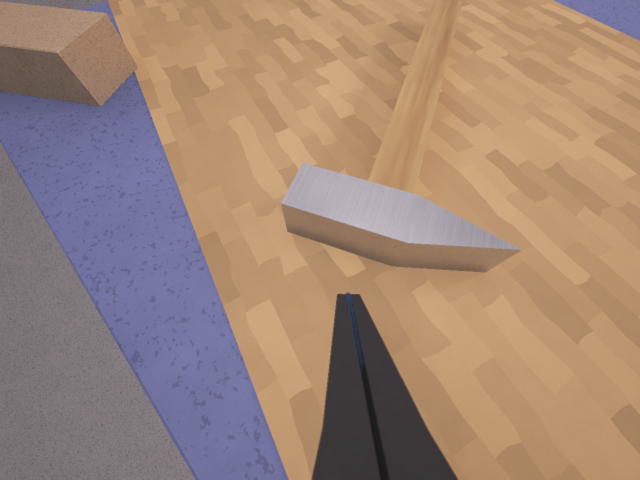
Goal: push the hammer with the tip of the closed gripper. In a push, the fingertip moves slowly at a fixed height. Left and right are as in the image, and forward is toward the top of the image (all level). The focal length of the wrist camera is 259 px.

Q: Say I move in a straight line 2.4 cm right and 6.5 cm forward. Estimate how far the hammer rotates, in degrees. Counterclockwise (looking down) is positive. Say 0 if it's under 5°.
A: 0
